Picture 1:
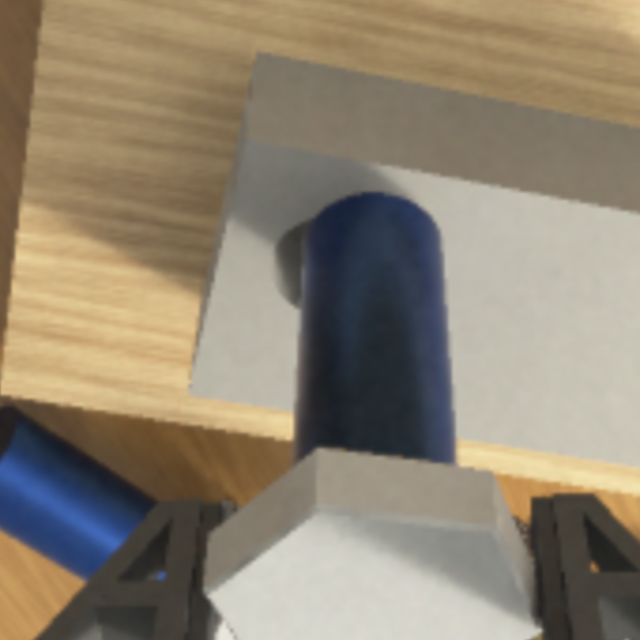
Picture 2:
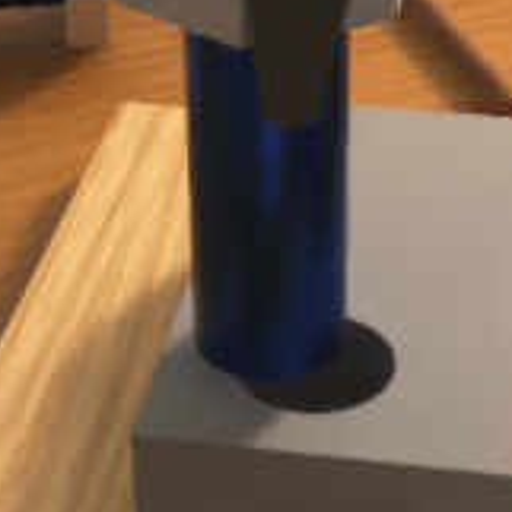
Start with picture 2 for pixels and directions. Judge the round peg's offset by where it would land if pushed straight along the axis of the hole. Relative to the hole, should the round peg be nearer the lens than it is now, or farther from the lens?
Nearer
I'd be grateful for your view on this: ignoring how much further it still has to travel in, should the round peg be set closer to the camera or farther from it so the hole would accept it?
closer
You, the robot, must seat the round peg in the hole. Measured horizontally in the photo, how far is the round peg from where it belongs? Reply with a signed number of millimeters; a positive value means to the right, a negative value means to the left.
-5 mm
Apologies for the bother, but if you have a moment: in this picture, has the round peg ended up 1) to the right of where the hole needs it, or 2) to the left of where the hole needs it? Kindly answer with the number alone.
2
